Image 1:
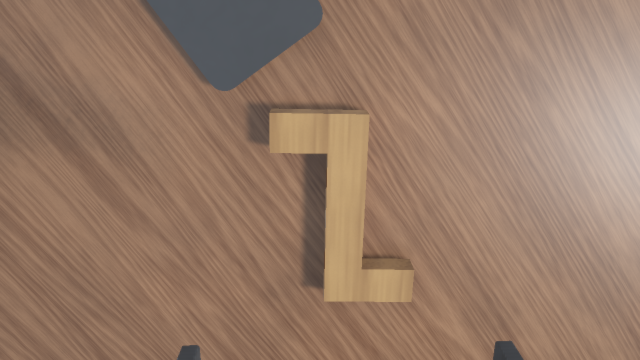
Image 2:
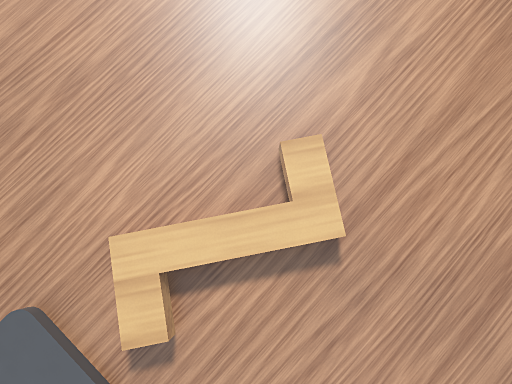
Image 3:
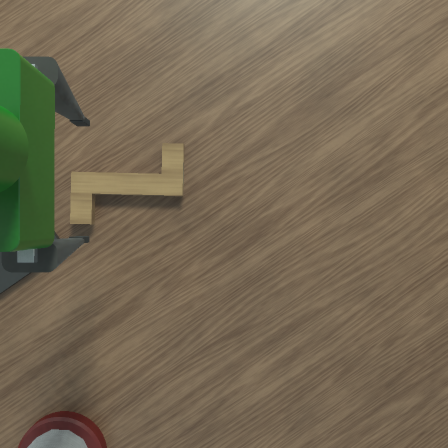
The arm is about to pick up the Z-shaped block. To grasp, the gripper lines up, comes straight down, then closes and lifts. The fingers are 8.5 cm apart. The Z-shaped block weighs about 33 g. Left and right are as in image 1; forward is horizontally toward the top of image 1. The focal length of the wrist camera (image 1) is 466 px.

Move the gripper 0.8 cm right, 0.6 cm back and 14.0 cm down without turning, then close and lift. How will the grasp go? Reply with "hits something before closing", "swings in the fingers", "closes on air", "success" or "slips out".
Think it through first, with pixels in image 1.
Open fingertips: (270, 204) and (417, 203)
Their height above the table: 0.8 cm
Way in: clear.
The fingers overlap it by 0.6 cm from their tips.
Width at the pads: 2.1 cm
Once gripped, the pads press on it head-on.
Weight: about 33 g
Center of mass: (344, 209), 0.4 cm horizontally from the middle of where it's gripped
The pads can hold that.
Answer: success

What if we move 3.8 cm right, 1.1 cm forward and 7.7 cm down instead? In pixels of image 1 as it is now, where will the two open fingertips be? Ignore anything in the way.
(325, 219) and (516, 217)

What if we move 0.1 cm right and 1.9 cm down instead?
(217, 320) and (475, 316)

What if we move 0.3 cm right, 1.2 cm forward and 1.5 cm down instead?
(218, 295) and (487, 292)

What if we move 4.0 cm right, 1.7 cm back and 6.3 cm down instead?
(331, 291) and (526, 288)
